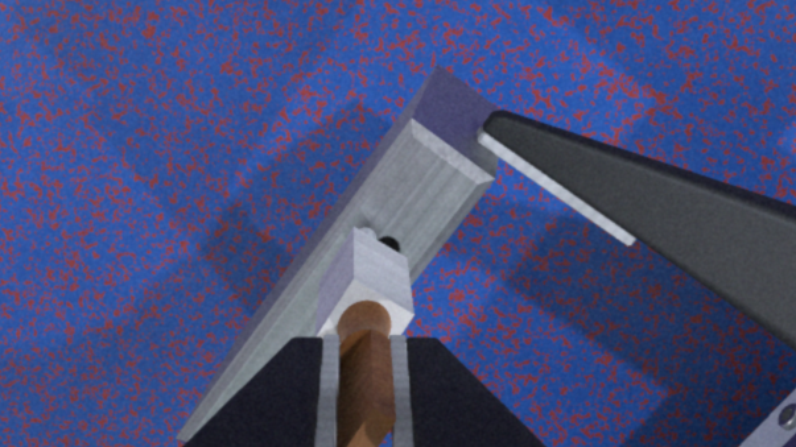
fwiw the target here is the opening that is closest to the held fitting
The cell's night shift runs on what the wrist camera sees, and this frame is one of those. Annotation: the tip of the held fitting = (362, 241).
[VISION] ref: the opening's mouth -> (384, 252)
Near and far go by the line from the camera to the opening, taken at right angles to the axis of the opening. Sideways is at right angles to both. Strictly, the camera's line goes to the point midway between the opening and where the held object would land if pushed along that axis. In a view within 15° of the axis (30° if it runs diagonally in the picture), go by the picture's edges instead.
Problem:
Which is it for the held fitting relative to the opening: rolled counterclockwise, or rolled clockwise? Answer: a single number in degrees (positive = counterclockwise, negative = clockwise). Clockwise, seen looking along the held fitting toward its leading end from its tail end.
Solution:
3
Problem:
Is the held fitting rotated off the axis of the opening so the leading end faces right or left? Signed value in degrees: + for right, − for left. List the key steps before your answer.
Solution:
Leading end at (362, 241)
50 mm back along its center line: (364, 378)
If it were straight, that would be at (293, 392)
The difference has a component of 59.9 px right
At about 9.97 px/mm, that's 59.9 / 9.97 = 6.0 mm
Its tail end leans asin(6.0 / 50) = 7° that way, so its leading end points left
=> -7
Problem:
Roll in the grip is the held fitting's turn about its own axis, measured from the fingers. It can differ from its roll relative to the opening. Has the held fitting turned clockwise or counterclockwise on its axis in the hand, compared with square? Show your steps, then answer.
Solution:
Across its leading end, its midline runs from (353, 235) to (371, 246)
Square in the fingers, that would run from (352, 241) to (373, 241)
So it's rolled about 32° clockwise
=> clockwise
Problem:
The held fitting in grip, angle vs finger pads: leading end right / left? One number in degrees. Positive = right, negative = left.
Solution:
0
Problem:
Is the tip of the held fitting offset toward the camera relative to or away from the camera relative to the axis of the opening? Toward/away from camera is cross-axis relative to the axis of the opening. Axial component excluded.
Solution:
toward
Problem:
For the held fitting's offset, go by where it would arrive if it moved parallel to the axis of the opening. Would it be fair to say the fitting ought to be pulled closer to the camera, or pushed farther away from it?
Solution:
pushed
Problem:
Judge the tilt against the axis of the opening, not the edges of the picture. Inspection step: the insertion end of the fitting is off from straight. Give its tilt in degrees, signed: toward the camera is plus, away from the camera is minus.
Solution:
-5°
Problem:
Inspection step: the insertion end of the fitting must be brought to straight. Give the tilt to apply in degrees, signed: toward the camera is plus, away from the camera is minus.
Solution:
5°
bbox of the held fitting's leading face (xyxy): [349, 227, 375, 255]
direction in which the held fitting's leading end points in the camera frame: [0.01, -0.32, 0.95]
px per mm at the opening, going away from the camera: 6.8
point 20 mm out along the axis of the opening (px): (364, 303)
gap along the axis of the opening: 1.8 mm
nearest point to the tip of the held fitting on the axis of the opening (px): (383, 256)
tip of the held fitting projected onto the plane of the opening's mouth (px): (364, 237)
